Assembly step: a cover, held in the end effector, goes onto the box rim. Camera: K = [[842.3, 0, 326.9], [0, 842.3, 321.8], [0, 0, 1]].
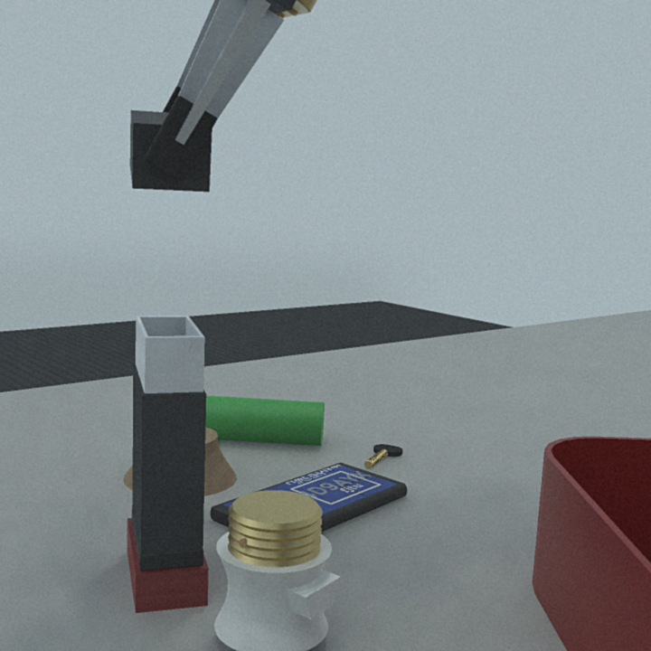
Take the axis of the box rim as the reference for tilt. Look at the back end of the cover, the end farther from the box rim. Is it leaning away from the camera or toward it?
Toward it

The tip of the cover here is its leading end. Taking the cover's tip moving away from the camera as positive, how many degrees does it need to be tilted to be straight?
-8°

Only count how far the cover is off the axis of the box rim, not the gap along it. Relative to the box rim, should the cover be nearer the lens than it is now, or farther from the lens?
Farther

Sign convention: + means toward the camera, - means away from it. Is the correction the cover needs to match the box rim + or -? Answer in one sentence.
The correction is -.

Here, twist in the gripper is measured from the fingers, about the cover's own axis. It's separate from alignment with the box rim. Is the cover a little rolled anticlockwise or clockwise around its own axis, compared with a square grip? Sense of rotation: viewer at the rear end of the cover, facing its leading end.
Anticlockwise

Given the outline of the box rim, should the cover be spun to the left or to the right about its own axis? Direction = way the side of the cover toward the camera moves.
Right

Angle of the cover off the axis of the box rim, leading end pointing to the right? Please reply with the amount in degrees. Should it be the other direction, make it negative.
-1
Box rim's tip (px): (168, 325)
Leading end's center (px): (167, 178)
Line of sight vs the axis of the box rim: 80°
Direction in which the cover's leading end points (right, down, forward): [-0.08, 0.95, 0.30]
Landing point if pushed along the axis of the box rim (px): (165, 328)
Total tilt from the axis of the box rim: 8°
